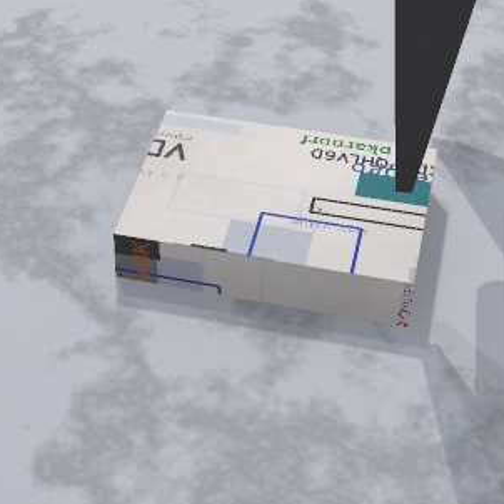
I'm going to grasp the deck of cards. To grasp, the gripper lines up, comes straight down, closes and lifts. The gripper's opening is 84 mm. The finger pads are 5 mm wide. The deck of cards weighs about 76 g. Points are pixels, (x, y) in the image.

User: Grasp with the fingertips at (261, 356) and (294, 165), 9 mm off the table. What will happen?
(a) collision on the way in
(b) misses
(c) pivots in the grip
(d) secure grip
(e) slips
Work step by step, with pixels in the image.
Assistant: Way in: a finger hits the deck of cards at (289, 141).
Answer: a
